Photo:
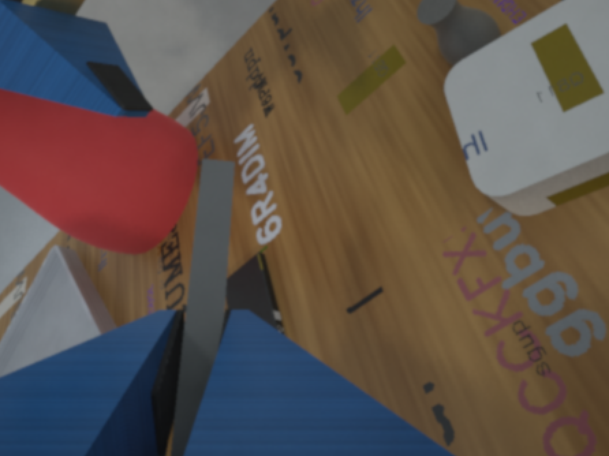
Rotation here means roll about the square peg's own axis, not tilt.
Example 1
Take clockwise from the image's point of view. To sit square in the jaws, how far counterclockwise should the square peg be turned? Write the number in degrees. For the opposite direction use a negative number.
10
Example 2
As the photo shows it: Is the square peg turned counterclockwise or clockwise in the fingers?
Clockwise
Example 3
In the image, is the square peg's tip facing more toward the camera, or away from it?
Away
